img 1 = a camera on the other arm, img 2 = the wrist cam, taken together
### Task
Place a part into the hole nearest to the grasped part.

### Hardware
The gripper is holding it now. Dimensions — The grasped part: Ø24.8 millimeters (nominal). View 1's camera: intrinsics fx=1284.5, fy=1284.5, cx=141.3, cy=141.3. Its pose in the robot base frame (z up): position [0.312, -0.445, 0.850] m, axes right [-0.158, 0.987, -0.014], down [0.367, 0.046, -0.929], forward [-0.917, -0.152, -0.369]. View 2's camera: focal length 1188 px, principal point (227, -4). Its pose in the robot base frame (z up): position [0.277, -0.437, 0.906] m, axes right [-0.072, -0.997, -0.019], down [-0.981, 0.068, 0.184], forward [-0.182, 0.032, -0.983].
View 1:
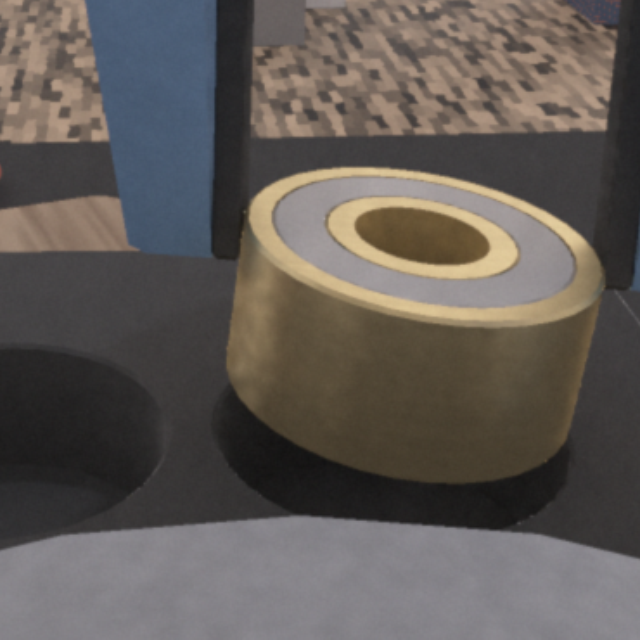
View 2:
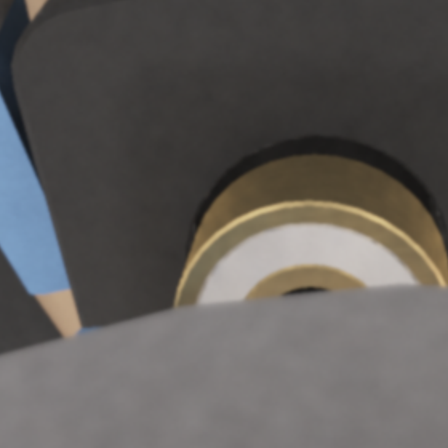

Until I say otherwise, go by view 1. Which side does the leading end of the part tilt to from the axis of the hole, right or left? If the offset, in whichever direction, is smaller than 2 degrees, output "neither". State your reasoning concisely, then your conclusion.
Leading end at (395, 379)
10 mm back along its center line: (417, 256)
If it were straight, that would be at (403, 254)
The difference has a component of 14.1 px right
At about 14.53 px/mm, that's 14.1 / 14.53 = 1.0 mm
Its rear end leans asin(1.0 / 10) = 6° that way, so its leading end points left
So: left
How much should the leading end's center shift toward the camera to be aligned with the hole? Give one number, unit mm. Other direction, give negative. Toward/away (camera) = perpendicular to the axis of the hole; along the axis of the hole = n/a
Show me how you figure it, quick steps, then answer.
View 1: leading end at (395, 379), hole at (388, 428)
View 2: leading end at (318, 276), hole at (317, 260)
Let g be the gap along the axis, d the offset away from view 1's camera, and s the offset to the right in view 1
s ≈ 0.2 mm
In view 1 it looks 3.5 mm out along the axis: 0.85 g + 0.53 d = 3.5
In view 2 it looks 1.5 mm out along the axis: 0.43 g + 0.9 d - 0.11 s = 1.5
Solving: g = 4.4 mm, d = -0.4 mm
So: -0.4
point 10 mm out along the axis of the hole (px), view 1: (397, 307)
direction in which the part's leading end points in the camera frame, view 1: [-0.09, 0.93, 0.36]
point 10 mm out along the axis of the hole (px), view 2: (324, 308)
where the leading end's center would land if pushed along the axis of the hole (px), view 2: (315, 257)
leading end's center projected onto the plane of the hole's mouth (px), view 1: (391, 431)
